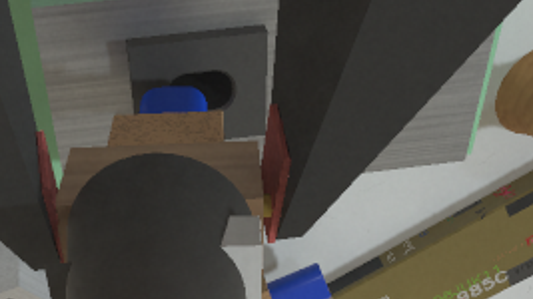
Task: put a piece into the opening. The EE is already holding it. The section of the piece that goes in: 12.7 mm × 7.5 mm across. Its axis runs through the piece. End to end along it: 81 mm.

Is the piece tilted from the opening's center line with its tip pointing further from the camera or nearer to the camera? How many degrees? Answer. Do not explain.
Further, 8°

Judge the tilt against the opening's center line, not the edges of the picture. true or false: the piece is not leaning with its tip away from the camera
false

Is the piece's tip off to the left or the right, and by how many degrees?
The right, 8°

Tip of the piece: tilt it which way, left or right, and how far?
8° to the left
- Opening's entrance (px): [200, 93]
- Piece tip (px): [173, 105]
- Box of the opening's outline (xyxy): [167, 72, 233, 113]
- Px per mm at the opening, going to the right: 5.2
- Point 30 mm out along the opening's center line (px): [227, 178]
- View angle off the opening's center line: 28°
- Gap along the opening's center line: 3.3 mm
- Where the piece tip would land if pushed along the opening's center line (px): [171, 96]
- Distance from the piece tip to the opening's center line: 5.7 mm
